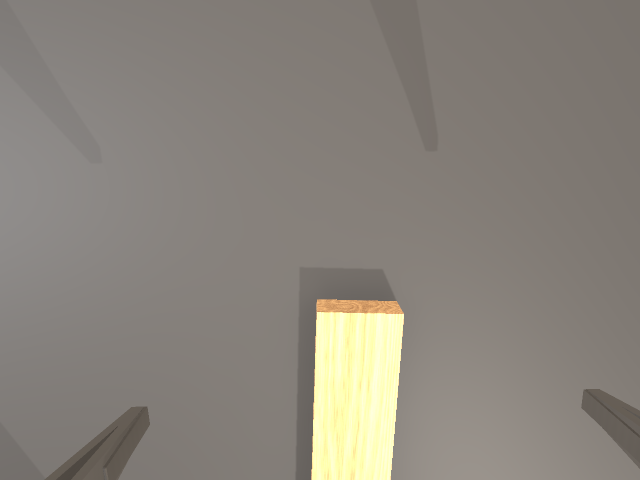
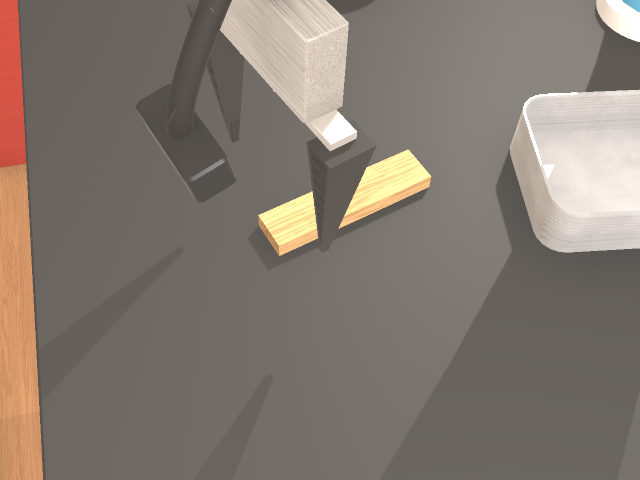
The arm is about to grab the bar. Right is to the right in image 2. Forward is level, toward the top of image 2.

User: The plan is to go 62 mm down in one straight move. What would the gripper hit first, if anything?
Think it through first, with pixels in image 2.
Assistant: Path of the gripper's tip: (277, 191) to (278, 246)
Height above the table: 56 mm to -6 mm
After 56 mm, a finger hits the table at (242, 191).
Answer: The table
